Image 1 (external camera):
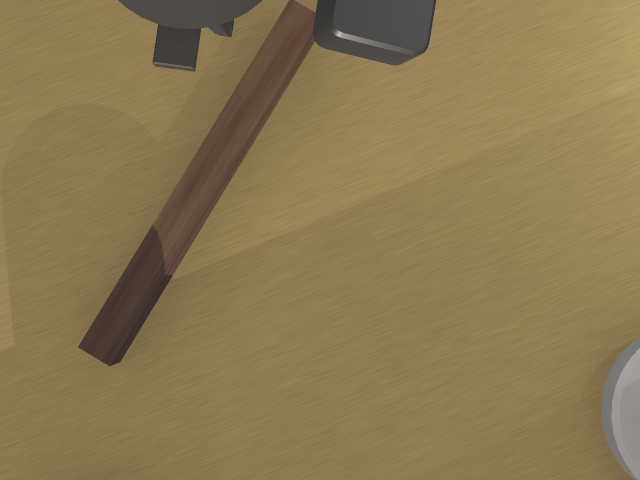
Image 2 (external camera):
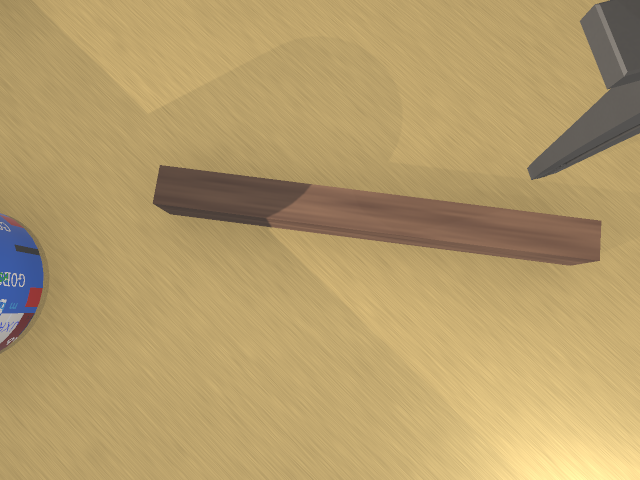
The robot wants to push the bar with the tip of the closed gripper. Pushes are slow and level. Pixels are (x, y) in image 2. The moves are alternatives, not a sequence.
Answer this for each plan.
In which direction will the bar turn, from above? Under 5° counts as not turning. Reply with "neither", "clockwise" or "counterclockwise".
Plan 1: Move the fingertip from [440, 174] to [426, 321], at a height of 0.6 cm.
clockwise
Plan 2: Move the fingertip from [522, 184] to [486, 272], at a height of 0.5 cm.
clockwise
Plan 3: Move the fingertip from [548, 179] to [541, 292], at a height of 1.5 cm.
clockwise
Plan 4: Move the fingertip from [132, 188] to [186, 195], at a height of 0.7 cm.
neither
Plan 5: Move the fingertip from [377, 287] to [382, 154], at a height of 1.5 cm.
counterclockwise
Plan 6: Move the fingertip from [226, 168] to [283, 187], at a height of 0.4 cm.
neither
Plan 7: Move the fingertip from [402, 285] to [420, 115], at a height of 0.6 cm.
counterclockwise
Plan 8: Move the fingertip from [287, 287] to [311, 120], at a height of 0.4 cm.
clockwise
